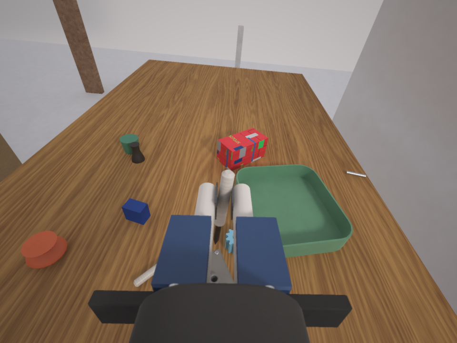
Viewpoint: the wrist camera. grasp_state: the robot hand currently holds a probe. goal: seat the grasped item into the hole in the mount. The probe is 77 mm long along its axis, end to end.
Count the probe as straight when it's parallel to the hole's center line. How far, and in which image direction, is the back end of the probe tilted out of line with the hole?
7° to the right
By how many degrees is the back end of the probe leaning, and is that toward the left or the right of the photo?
7°, toward the right.
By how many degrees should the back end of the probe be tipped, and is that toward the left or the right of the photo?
7°, toward the left.
